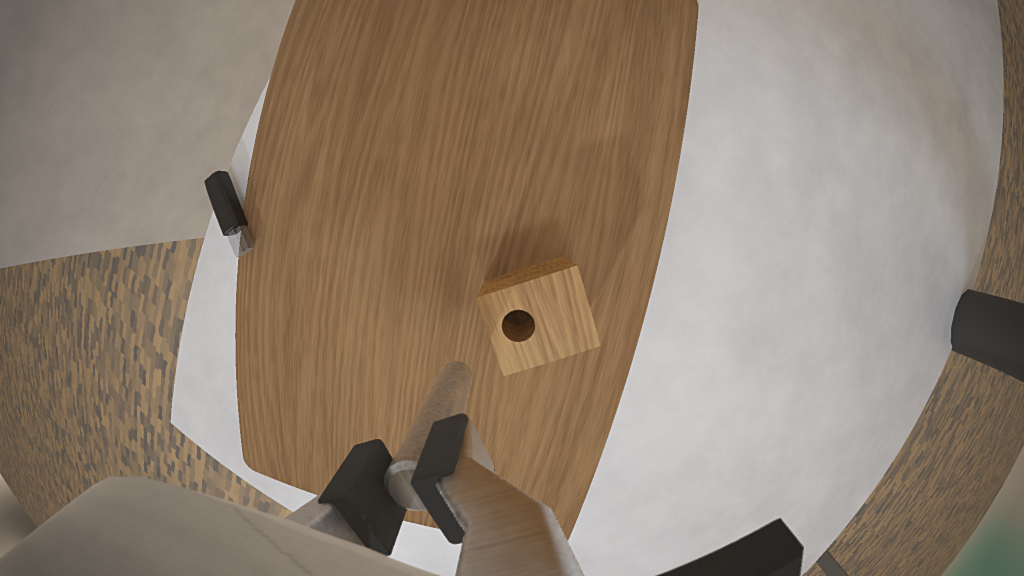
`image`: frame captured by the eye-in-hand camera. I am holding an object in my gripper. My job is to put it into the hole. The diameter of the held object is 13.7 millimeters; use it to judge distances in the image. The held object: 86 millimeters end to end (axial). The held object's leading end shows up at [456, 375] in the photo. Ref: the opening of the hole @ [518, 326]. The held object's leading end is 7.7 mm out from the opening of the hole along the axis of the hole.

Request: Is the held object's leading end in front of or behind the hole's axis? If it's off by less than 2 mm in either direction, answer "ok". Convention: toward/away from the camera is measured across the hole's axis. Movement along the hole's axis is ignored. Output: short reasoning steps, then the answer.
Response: Leading end at [456, 375], hole at [518, 326]
Gap along the axis ≈ 7.7 mm
Pushed straight in, it lands at [458, 369]
Its miss has a component of 54.3 px away from the viewer
Scale that way ≈ 2.23 px/mm
Offset = 54.3 / 2.23 = 24.3 mm
=> Behind
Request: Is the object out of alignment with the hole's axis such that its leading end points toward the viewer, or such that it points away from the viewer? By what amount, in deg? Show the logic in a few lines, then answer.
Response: If it were straight, the object would be seen about 24° from end-on
It's seen about 19° from end-on
Its tail end leans 24 - 19 = 5° toward the viewer, so its leading end points away from the viewer
=> Away, 5 degrees
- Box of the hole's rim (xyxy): [501, 309, 535, 342]
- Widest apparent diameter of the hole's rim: 34 px
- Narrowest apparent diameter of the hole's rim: 32 px
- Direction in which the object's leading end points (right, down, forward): [-0.01, -0.08, 1.00]
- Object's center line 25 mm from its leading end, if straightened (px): [447, 402]
